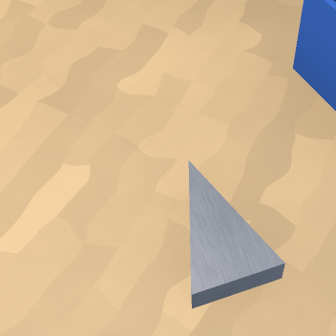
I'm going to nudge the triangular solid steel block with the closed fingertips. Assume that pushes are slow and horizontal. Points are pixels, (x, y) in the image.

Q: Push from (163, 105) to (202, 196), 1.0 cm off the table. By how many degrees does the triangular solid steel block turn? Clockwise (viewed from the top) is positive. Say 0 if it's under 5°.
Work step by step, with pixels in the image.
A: In the image, it goes mostly down.
The center of mass is at (220, 243).
The push's line passes through the center of mass.
Pushing down, through the center of mass, slides it with almost no turn.
Answer: 0
